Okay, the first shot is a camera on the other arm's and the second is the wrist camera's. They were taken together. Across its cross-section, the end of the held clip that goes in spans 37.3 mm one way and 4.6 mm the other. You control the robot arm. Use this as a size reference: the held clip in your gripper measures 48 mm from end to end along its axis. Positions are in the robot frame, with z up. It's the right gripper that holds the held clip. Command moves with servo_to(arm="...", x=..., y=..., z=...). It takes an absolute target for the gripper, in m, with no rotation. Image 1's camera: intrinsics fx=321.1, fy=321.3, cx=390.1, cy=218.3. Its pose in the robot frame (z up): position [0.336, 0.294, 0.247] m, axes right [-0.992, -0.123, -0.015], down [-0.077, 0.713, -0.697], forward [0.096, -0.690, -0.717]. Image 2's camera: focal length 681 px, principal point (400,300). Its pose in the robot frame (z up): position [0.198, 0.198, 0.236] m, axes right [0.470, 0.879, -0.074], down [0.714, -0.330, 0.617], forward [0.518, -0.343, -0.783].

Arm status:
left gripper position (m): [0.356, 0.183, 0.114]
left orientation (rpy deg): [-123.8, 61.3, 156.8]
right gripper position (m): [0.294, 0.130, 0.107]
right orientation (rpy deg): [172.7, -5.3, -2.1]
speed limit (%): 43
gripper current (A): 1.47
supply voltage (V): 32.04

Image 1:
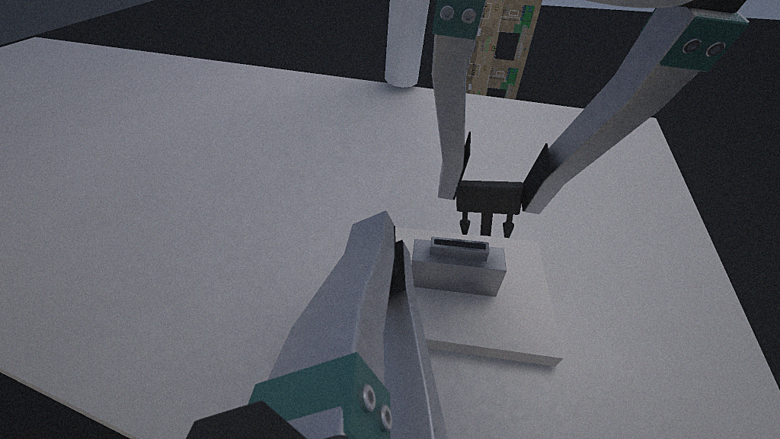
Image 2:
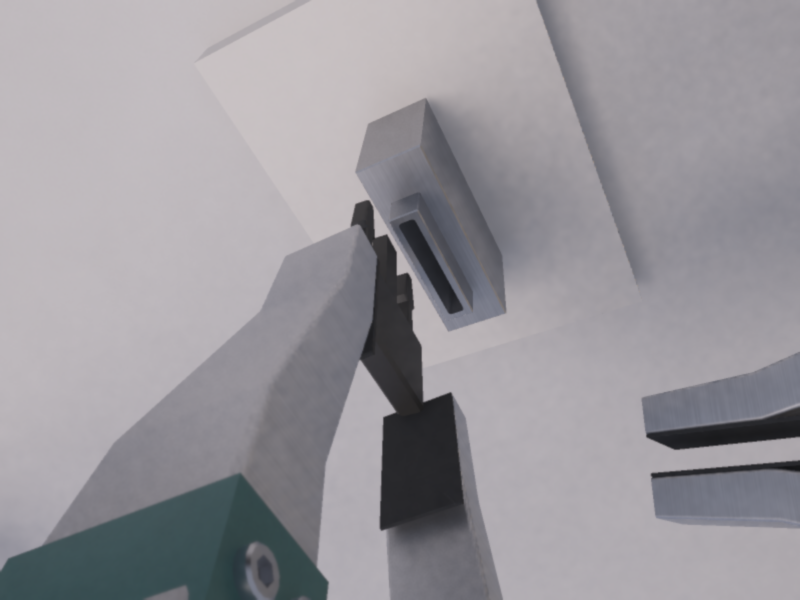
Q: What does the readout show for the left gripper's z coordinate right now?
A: 0.114 m
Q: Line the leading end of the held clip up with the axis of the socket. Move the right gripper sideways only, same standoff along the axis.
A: servo_to(arm="right", x=0.312, y=0.137, z=0.107)
